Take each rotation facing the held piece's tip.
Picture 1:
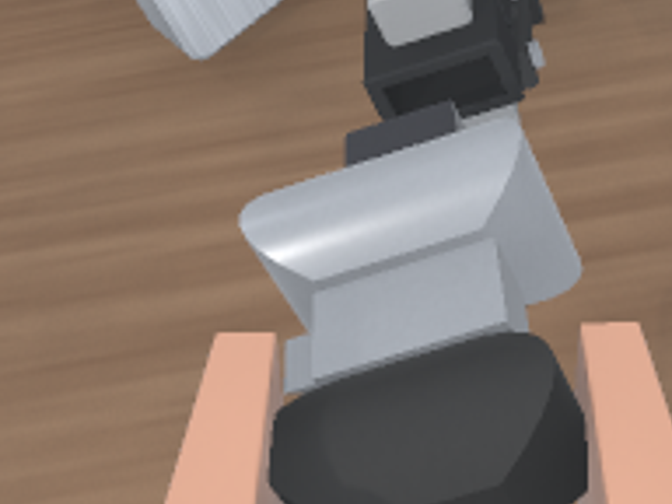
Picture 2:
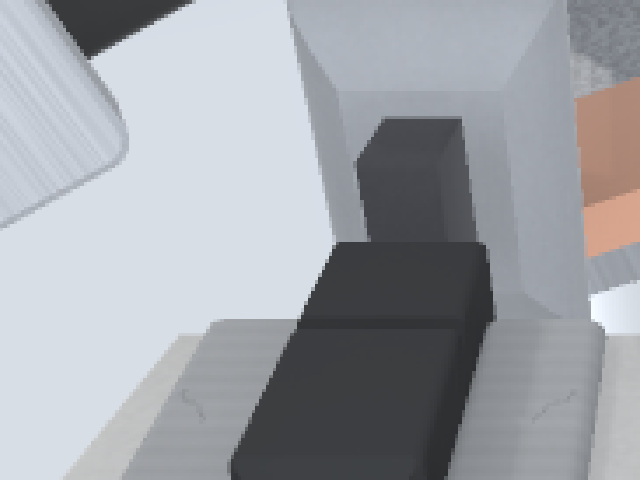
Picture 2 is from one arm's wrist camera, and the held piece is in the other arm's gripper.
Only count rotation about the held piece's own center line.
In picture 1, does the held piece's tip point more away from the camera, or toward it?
Away
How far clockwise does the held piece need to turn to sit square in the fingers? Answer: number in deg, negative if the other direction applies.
-19
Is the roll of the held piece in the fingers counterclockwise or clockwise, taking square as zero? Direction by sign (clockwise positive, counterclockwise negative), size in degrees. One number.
19
